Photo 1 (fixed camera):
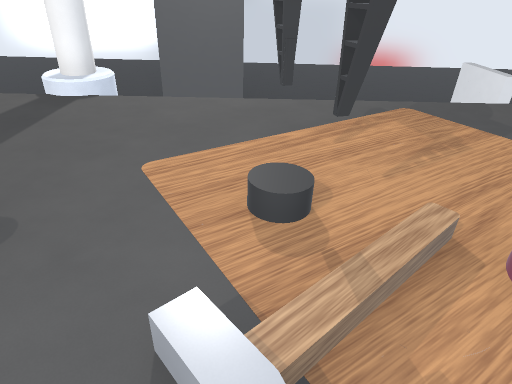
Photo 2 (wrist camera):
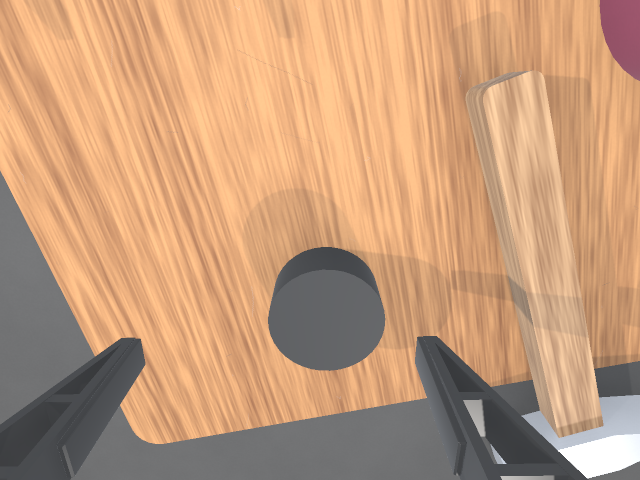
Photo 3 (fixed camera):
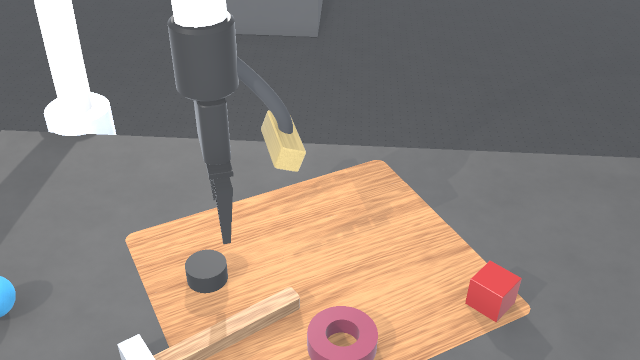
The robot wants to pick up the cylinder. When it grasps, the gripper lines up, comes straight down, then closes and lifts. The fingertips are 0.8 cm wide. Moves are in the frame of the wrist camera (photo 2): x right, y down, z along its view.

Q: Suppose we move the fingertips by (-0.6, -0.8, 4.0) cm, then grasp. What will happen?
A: The fingers miss it, and close on air.
